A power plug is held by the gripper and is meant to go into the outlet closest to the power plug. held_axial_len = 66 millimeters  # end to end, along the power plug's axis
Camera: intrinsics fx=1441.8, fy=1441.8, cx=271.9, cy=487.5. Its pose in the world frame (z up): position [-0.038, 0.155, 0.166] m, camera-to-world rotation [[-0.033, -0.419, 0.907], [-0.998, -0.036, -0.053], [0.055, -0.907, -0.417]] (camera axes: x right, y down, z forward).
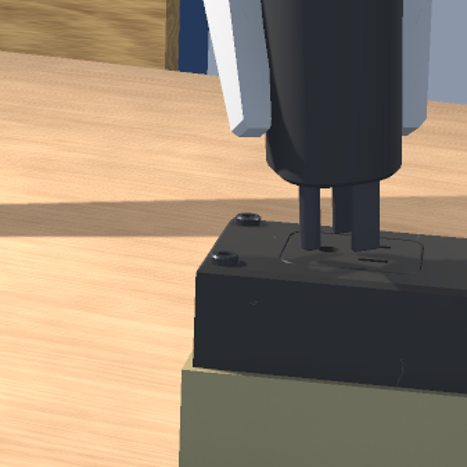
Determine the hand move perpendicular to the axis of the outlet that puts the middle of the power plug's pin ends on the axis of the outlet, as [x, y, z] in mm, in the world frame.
[7.5, -5.1, 0.0]
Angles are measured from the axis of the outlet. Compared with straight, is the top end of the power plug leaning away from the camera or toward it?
Toward
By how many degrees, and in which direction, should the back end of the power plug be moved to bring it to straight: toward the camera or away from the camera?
6°, away from the camera
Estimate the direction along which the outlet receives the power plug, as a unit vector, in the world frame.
[0.00, 0.00, -1.00]
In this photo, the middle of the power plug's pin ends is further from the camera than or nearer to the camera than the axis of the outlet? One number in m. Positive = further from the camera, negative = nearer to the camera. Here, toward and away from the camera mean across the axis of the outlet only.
-0.0080
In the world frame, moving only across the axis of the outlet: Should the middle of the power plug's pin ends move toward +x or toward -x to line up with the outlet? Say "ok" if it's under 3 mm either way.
+x
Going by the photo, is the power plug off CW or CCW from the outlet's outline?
It's off 25° CCW.
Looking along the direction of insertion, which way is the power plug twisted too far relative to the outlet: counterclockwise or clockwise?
counterclockwise
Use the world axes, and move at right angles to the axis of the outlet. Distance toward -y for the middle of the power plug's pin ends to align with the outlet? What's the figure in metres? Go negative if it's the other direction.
+0.0051
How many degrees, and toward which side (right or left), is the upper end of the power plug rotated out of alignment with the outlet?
5° to the left
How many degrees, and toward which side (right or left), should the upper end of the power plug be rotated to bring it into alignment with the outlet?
5° to the right
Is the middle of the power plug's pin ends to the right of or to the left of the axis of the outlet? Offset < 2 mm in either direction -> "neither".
Left
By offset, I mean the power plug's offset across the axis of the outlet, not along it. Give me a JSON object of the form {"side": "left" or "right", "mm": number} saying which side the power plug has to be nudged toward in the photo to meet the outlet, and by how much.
{"side": "right", "mm": 4.4}
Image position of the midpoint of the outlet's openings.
[353, 251]
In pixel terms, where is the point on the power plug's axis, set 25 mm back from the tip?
[333, 136]
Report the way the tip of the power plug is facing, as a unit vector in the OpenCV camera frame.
[0.04, 0.87, 0.50]
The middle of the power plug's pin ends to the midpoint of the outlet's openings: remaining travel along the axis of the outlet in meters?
0.0036 m
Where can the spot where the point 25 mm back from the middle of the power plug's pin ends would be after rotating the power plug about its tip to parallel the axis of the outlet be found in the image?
[343, 134]
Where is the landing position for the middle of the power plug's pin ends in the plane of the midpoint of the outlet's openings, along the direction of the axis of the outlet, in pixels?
[333, 259]
